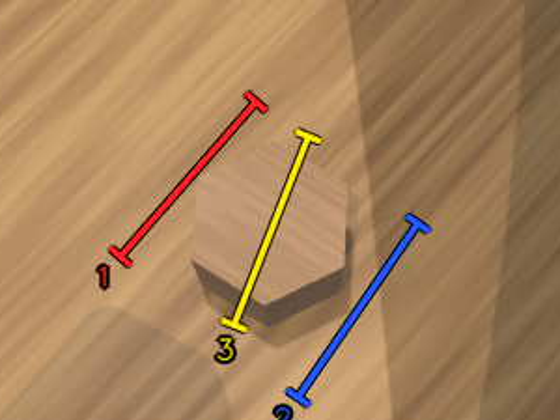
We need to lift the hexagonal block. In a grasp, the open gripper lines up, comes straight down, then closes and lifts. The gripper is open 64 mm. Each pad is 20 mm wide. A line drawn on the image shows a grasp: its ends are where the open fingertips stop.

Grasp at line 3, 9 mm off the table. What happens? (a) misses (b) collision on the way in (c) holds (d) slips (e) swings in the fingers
c
